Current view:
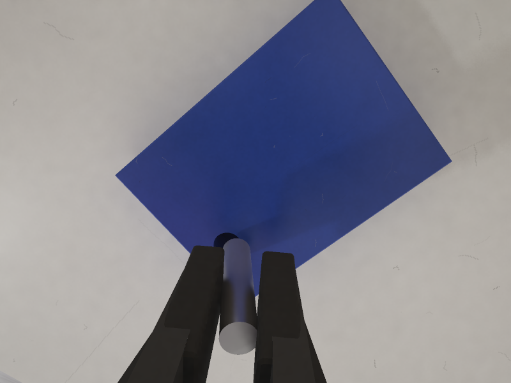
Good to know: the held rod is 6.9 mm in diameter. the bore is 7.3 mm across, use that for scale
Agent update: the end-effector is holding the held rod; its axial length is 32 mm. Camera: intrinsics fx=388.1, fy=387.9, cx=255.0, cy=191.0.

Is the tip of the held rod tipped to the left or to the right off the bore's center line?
Left
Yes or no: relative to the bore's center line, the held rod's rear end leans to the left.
No
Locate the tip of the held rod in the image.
(236, 250)
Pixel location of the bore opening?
(227, 245)
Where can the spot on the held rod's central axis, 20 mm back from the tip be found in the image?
(237, 297)
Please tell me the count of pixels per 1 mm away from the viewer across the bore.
3.5
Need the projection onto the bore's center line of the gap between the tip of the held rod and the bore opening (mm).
2.6
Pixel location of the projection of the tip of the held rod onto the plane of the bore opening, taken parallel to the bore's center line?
(237, 246)
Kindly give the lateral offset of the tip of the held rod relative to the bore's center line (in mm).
2.5
